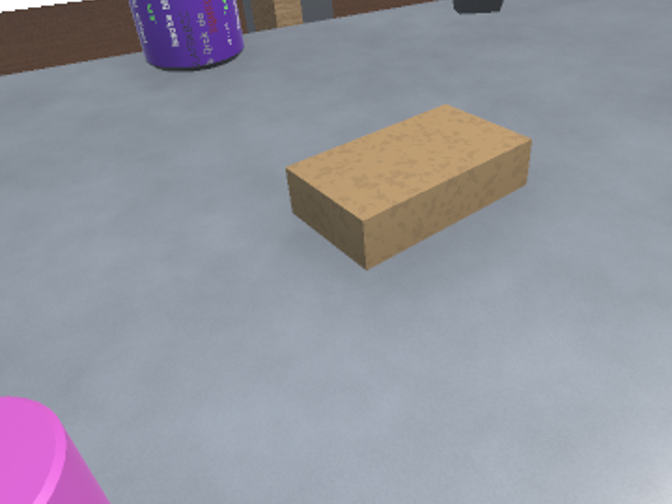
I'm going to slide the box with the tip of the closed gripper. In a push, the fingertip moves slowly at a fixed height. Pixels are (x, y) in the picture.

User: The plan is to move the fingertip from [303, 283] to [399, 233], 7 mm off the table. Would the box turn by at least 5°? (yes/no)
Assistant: yes
